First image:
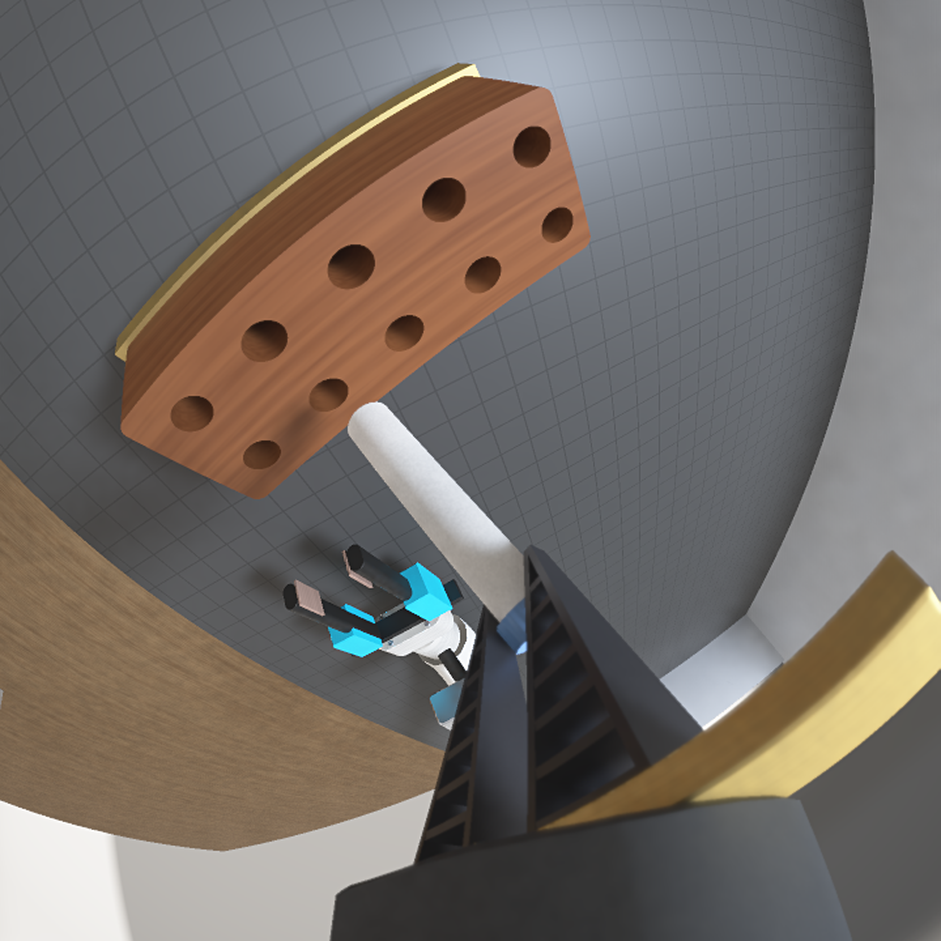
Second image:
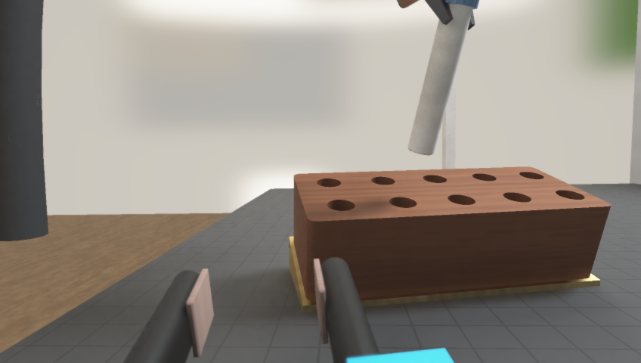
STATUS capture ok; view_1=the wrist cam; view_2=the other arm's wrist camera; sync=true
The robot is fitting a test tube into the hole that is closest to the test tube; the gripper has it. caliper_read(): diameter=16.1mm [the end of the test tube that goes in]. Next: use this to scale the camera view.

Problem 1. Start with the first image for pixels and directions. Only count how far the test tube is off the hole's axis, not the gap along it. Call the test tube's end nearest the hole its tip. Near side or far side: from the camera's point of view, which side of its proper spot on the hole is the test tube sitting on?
Near side
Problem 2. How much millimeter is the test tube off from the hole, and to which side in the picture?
8 mm to the right
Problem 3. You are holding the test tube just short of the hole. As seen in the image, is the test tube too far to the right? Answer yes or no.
Yes
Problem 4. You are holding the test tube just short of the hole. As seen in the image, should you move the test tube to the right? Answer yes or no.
No
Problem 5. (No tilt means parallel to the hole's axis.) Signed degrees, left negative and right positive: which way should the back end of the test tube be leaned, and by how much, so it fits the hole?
-8°
